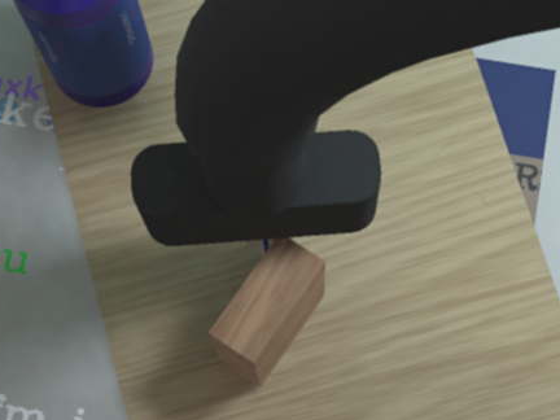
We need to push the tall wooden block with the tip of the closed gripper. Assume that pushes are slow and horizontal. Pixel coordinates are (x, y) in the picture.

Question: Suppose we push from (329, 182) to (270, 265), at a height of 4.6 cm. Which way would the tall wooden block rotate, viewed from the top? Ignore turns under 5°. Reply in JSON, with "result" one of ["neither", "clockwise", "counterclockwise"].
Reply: {"result": "counterclockwise"}
